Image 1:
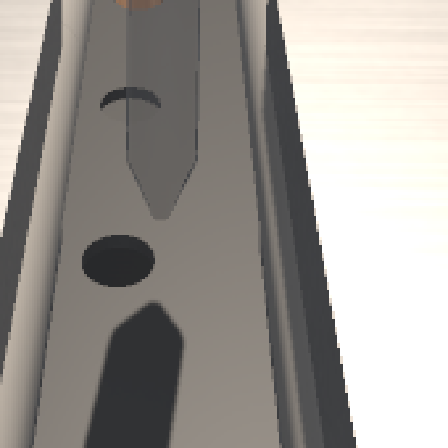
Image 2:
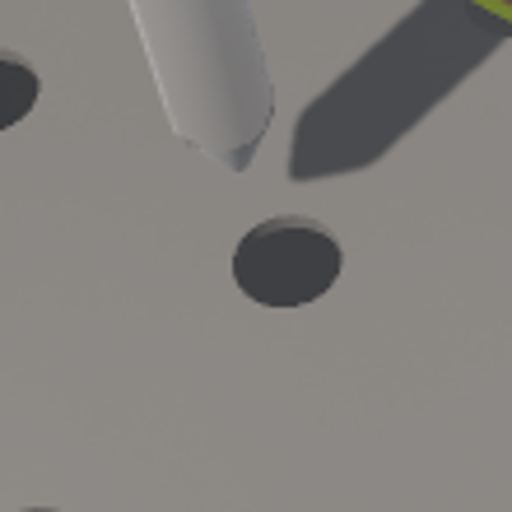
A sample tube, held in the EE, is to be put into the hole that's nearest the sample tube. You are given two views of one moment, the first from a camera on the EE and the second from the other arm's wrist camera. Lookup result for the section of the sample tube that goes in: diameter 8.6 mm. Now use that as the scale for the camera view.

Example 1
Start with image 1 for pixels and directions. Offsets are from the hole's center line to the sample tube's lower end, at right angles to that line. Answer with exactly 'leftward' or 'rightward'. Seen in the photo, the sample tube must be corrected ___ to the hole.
leftward
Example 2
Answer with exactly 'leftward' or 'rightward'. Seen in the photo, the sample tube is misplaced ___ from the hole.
rightward
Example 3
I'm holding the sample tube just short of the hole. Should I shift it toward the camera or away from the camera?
I should shift it away from the camera.
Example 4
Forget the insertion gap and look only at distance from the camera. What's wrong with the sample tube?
Too close to the camera.
